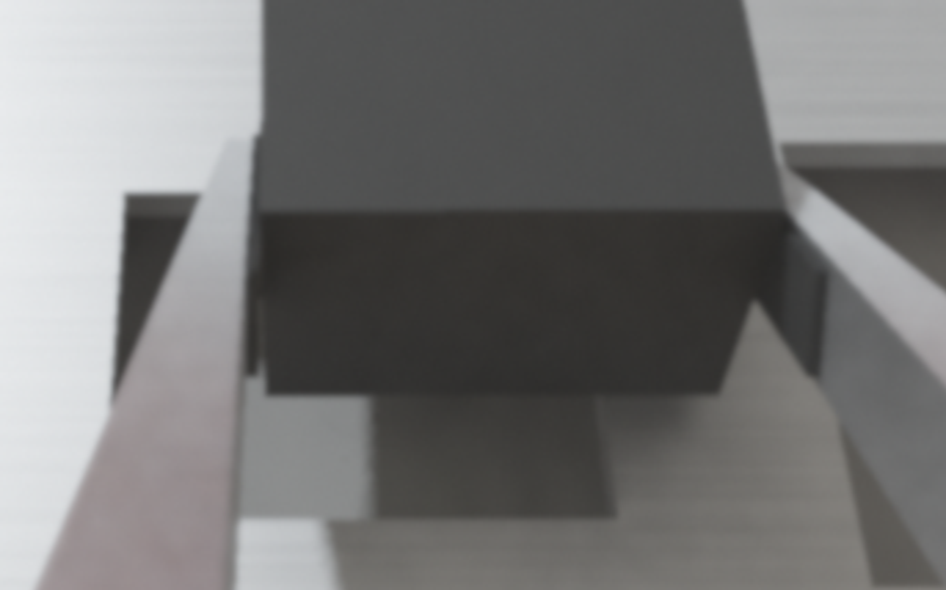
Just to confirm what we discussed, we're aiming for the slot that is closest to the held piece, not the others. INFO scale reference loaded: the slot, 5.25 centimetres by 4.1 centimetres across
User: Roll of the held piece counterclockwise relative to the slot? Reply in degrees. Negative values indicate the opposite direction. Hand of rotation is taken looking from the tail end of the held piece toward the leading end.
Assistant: 0
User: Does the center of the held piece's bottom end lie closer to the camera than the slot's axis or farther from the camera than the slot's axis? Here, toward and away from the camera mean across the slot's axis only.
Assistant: Farther
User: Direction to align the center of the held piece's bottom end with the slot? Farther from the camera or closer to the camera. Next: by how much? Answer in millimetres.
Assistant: Closer, 11.7 mm
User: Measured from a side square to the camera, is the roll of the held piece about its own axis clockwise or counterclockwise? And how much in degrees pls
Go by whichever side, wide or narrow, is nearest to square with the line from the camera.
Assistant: Counterclockwise, 10°
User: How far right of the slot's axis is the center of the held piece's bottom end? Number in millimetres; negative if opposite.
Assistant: 12.5
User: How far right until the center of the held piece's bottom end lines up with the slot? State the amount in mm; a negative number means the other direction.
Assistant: -12.5
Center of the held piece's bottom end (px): (480, 252)
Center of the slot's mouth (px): (355, 345)
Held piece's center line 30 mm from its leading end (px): (504, 81)
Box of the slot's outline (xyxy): [101, 192, 618, 519]
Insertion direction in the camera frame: [0.00, 0.62, 0.78]
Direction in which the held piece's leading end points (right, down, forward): [0.01, 0.62, 0.79]
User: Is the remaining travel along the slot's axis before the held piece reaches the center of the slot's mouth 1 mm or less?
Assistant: No
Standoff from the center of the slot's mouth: 3.3 mm
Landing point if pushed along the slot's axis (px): (478, 268)
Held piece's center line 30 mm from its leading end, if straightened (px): (506, 79)
